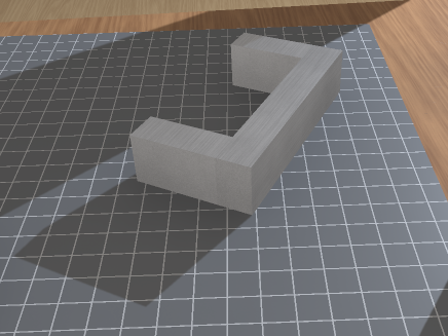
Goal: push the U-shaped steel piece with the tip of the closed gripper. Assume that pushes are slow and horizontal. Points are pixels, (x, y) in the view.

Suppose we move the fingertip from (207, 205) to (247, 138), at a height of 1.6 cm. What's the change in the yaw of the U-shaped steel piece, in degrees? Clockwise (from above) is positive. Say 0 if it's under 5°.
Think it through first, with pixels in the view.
In the view, it goes mostly up.
The center of mass is at (263, 114).
The push's line passes through the center of mass.
Pushing up, through the center of mass, slides it with almost no turn.
Answer: 0
